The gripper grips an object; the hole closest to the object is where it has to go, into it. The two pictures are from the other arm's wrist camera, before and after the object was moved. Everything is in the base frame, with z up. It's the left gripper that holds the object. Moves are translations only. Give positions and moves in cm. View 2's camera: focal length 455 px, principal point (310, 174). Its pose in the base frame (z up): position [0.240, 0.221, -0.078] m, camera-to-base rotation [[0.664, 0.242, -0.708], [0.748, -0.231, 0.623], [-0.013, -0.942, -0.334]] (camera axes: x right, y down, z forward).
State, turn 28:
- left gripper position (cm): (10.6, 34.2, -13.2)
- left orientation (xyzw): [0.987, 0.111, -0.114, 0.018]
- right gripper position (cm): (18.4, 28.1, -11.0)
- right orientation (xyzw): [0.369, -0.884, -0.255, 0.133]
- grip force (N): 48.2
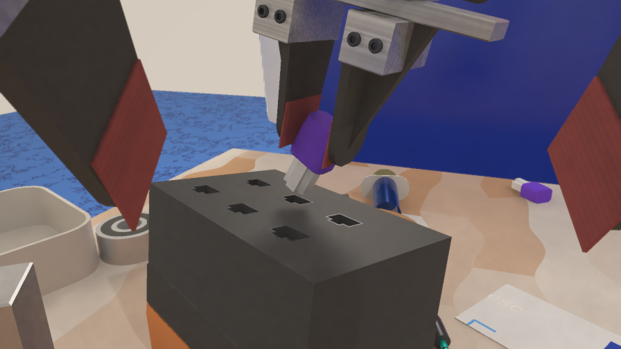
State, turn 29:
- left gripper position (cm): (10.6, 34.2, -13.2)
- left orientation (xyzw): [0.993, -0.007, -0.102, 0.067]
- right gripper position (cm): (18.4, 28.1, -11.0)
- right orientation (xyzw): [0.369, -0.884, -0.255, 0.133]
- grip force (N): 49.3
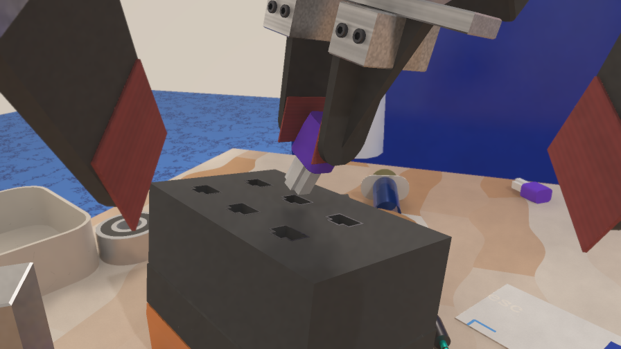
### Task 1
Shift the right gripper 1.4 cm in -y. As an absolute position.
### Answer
(18.4, 26.7, -11.0)
